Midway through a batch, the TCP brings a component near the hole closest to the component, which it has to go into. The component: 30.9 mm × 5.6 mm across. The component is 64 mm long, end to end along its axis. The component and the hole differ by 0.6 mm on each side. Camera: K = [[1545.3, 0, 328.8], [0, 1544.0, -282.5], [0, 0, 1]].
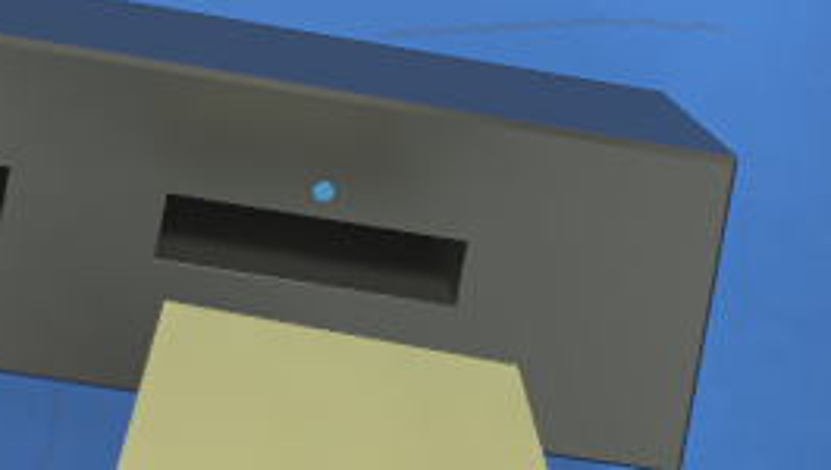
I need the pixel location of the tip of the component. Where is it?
(335, 364)

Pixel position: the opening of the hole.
(312, 250)

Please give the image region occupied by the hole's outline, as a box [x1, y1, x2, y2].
[154, 194, 467, 307]

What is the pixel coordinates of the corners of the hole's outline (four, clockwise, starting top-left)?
(166, 194), (467, 242), (455, 307), (154, 259)

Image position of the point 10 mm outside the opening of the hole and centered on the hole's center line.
(318, 286)

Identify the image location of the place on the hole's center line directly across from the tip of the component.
(333, 368)

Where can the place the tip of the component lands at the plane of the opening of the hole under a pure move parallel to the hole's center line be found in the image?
(314, 247)

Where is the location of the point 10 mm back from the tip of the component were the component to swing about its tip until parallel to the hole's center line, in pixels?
(344, 417)

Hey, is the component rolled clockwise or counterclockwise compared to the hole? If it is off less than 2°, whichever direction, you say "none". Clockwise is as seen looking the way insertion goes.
none

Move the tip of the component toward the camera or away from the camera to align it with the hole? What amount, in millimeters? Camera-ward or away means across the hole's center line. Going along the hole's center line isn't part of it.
0.3 mm away

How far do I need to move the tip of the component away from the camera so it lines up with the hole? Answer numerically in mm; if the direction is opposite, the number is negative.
+0.3

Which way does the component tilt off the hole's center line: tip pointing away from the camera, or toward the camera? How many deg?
1° away

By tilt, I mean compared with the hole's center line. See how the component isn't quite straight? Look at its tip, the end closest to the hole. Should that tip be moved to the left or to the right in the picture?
Left

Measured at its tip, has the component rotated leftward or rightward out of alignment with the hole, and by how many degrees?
Rightward, 4°

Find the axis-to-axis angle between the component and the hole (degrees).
4
